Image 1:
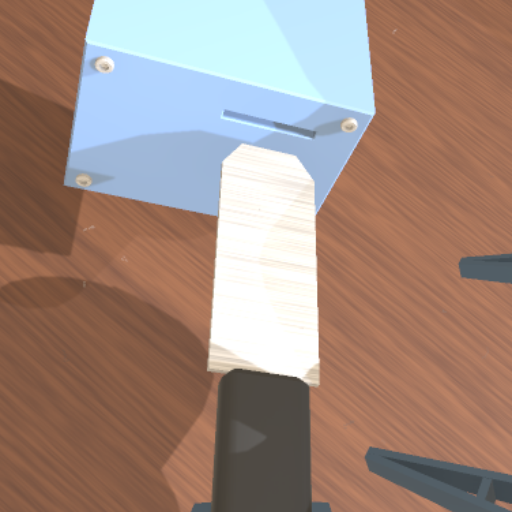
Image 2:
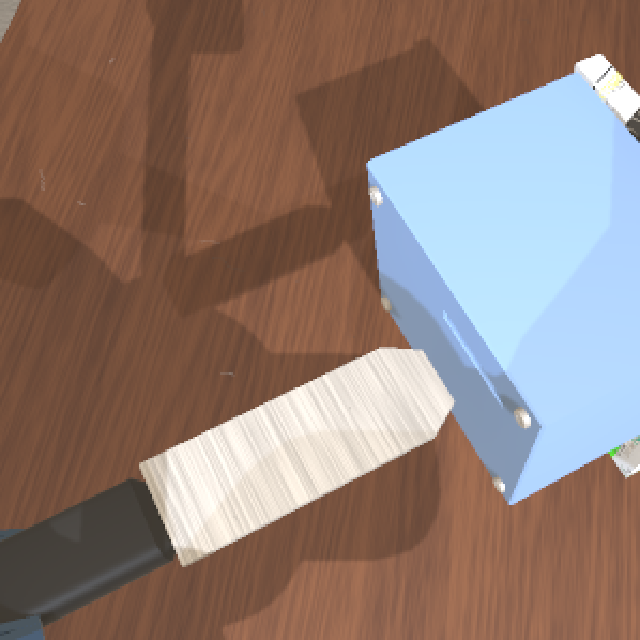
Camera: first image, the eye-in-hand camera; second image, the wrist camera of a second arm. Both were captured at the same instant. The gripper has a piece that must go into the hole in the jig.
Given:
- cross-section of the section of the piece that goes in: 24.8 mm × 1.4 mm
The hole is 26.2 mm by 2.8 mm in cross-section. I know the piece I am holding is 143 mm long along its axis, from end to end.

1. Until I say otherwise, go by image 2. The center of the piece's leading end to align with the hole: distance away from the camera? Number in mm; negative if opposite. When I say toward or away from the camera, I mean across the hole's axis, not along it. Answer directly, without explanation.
0

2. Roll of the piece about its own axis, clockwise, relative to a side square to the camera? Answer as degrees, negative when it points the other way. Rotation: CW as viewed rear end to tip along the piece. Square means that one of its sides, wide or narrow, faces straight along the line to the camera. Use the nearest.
-23
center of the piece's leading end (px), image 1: (268, 150)
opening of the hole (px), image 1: (269, 125)
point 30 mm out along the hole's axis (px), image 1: (268, 211)
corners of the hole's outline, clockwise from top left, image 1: (224, 110), (316, 132), (313, 139), (221, 117)
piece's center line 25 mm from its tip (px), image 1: (267, 225)
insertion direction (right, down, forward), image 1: [-0.01, -0.81, 0.59]
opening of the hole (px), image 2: (472, 358)
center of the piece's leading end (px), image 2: (438, 376)
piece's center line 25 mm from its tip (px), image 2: (338, 425)
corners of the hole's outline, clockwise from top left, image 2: (444, 311), (503, 401), (502, 406), (444, 317)
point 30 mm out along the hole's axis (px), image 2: (355, 417)
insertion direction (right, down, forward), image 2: [0.87, -0.45, 0.18]
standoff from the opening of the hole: 9 mm
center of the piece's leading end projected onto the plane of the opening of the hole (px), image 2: (472, 358)
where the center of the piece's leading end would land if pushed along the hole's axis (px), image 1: (269, 126)

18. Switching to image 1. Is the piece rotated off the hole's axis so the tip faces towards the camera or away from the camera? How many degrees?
0°
